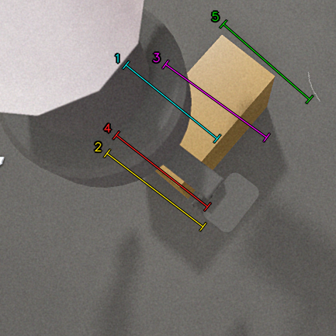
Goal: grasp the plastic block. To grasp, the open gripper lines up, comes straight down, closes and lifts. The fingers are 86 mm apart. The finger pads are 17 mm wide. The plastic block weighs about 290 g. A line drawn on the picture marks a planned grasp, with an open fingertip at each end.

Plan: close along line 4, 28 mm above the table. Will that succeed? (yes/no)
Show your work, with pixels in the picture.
Open fingertips: [116, 135] and [207, 206]
Way in: clear.
The fingers overlap it by 42 mm from their tips.
Width at the pads: 46 mm
Once gripped, the pads press on it head-on.
Weight: about 290 g
Center of mass: [203, 122], 47 mm horizontally from the middle of where it's gripped
The pads can hold that.
Answer: yes
